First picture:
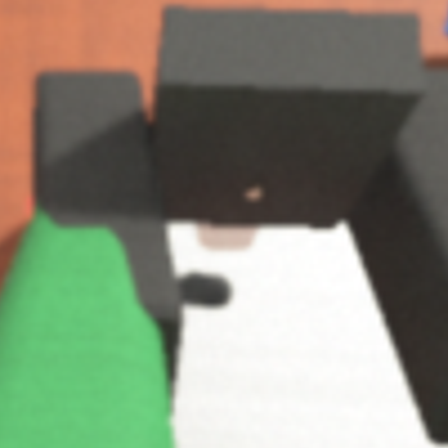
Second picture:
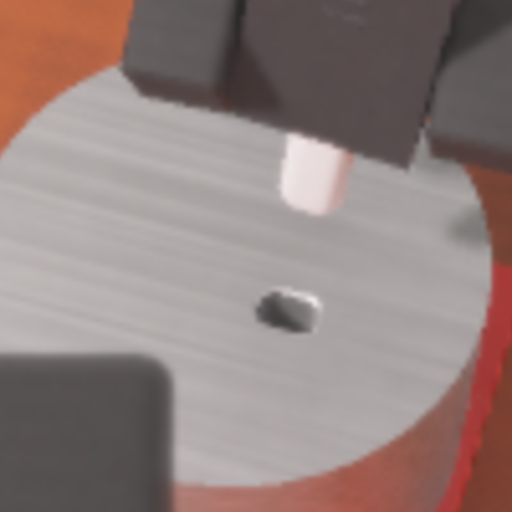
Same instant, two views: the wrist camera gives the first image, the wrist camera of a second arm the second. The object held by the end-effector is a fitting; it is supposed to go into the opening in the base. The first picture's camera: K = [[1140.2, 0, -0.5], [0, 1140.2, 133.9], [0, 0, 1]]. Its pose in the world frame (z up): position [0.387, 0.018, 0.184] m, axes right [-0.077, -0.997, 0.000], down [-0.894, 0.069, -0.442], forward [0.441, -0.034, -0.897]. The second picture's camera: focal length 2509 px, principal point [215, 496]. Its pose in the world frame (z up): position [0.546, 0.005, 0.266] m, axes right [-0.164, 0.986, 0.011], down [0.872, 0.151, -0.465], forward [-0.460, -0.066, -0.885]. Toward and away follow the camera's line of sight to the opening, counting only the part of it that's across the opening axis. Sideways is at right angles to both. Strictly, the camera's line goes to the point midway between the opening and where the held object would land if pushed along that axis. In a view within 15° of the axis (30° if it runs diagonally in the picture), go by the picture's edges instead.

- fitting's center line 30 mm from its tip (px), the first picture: [271, 102]
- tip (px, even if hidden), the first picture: [223, 238]
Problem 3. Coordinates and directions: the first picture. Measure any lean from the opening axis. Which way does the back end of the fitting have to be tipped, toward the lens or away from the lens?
Away from the lens
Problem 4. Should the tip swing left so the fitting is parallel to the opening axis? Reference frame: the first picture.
yes
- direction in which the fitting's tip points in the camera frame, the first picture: [0.07, 0.39, 0.92]
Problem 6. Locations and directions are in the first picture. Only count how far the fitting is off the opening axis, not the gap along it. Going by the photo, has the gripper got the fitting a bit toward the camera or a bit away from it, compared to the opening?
A bit toward the camera, 1.3 mm.
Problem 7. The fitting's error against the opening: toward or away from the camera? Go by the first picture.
Toward
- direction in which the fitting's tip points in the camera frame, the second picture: [-0.10, 0.50, 0.86]
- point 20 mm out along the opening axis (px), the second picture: [297, 187]
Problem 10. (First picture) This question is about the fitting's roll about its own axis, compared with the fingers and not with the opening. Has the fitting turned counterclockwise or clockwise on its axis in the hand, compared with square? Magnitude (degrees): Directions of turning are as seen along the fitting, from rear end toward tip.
clockwise, 4°
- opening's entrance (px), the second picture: [288, 311]
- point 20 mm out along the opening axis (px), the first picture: [240, 218]
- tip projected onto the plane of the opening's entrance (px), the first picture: [194, 298]
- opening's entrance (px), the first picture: [204, 290]
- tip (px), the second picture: [310, 198]
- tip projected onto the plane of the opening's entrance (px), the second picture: [302, 305]
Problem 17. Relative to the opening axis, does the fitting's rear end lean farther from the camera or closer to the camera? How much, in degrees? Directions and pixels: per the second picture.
farther, 3°
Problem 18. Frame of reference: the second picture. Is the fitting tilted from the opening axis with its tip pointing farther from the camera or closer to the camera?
closer
